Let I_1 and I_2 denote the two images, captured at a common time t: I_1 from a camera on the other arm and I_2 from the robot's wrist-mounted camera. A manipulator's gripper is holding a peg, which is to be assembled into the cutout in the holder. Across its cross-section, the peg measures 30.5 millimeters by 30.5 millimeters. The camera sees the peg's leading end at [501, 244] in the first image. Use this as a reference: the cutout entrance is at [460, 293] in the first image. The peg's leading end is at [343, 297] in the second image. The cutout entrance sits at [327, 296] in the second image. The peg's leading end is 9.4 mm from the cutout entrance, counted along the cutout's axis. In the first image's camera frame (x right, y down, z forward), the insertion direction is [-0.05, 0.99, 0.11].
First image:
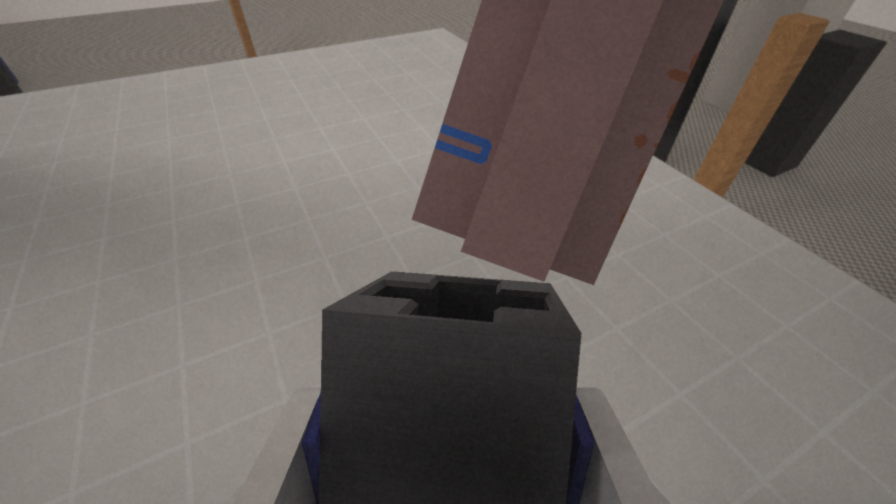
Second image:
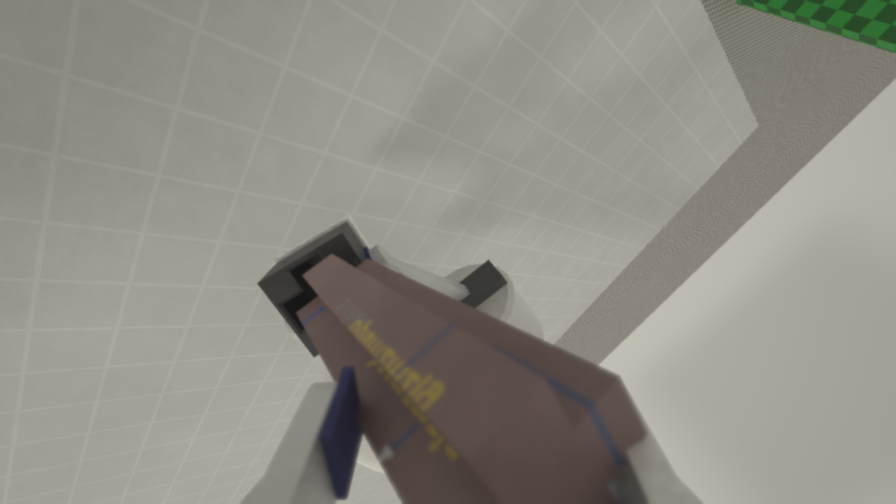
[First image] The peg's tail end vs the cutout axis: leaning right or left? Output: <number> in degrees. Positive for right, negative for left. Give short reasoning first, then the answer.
Tip at [501, 244]
30 mm back along its center line: [569, 66]
If it were straight, that would be at [513, 63]
The difference has a component of 53.9 px right
At about 6.36 px/mm, that's 53.9 / 6.36 = 8.5 mm
Its tail end leans asin(8.5 / 30) = 16° that way, so its tip points left
=> 16
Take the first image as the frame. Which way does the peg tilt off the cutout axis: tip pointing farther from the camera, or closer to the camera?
Farther
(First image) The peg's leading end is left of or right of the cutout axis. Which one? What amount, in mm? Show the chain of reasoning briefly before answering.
Tip at [501, 244], cutout at [460, 293]
Gap along the axis ≈ 9.4 mm
Pushed straight in, it lands at [497, 298]
Its miss has a component of 37.4 px right
Scale that way ≈ 5.64 px/mm
Offset = 37.4 / 5.64 = 6.6 mm
=> Right, 6.6 mm
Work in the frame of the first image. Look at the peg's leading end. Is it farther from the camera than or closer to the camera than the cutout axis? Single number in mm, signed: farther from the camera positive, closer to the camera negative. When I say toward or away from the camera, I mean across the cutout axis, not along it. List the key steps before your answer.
The first image: tip at [501, 244], cutout at [460, 293]
The second image: tip at [343, 297], cutout at [327, 296]
Let g be the gap along the axis, d the offset away from the first image's camera, and s the offset to the right in the first image
s ≈ 6.6 mm
In the first image it looks 8.8 mm out along the axis: 0.98 g + 0.21 d - 0.01 s = 8.8
In the second image it looks 5.2 mm across the axis (right is positive): -0.79 d + 0.61 s = 5.2
Solving: g = 9.4 mm, d = -1.5 mm
=> -1.5
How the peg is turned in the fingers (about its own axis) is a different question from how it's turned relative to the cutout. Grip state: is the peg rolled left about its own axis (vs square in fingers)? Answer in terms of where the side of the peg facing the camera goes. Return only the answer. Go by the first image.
No
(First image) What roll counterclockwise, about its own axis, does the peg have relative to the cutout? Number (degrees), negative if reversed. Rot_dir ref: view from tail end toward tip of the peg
2
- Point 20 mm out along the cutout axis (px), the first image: [466, 181]
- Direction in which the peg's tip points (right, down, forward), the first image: [-0.32, 0.92, 0.24]
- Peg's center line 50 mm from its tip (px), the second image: [392, 342]
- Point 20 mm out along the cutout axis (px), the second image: [321, 315]
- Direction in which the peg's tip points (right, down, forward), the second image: [-0.47, -0.12, 0.87]
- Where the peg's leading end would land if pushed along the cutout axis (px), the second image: [344, 289]
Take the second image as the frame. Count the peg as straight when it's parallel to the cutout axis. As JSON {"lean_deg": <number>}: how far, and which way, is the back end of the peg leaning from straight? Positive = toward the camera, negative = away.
{"lean_deg": 8}
